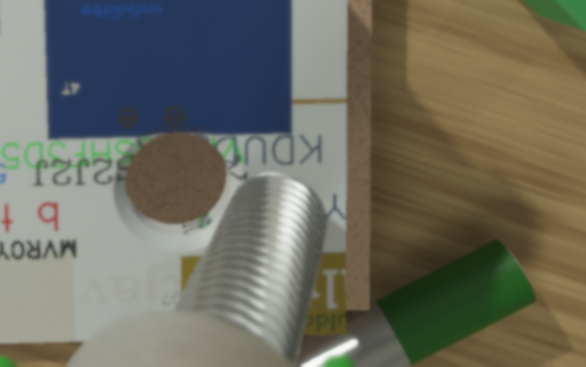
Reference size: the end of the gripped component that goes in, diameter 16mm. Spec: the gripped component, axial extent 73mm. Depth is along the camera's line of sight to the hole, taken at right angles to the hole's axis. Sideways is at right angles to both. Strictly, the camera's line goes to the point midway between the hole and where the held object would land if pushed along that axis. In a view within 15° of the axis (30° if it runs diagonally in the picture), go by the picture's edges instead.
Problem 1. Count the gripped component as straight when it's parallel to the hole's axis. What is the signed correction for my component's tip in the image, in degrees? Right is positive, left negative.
-19.5°

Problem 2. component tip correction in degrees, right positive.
-19.5

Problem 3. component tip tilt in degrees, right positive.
19.5

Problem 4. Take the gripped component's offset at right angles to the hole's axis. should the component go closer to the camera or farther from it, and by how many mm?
closer to the camera, 9.0 mm

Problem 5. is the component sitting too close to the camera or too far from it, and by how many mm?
too far from the camera, 9.0 mm

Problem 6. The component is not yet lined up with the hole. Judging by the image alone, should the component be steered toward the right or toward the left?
Toward the left
